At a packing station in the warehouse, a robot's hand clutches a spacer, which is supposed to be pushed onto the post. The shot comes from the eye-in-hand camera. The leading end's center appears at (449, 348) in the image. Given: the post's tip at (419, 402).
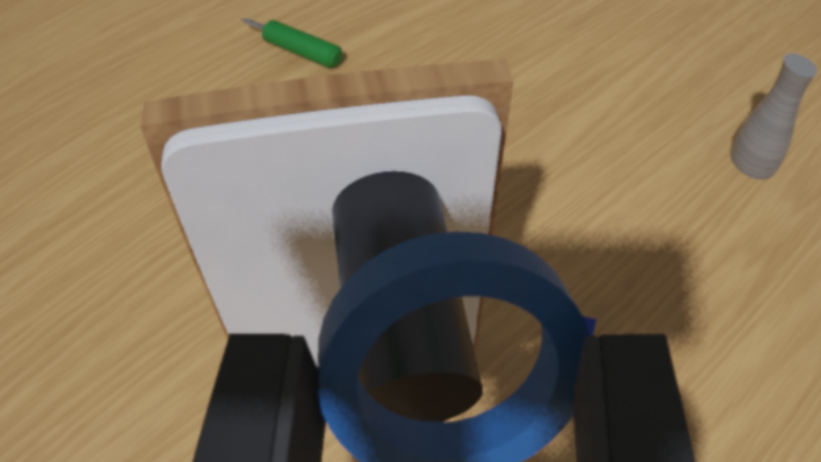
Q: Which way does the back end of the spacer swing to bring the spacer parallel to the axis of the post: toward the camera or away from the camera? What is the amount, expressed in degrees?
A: away, 26 deg
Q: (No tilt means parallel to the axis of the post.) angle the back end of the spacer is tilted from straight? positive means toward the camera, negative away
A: +26°
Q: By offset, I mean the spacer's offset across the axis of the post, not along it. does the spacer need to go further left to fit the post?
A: yes
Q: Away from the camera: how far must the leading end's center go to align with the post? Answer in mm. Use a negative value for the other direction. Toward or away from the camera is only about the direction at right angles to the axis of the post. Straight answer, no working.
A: 33.6
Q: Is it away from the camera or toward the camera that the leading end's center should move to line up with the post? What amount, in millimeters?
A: away, 33.6 mm
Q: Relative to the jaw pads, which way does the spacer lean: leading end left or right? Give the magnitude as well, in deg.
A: left, 13 deg
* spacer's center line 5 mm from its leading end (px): (455, 370)
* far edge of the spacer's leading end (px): (467, 442)
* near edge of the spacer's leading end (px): (427, 233)
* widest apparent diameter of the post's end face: 128 px
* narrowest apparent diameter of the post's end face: 52 px
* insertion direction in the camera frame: [-0.21, -0.83, 0.51]
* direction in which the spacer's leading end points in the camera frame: [-0.22, -0.51, 0.83]
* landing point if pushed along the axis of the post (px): (439, 300)
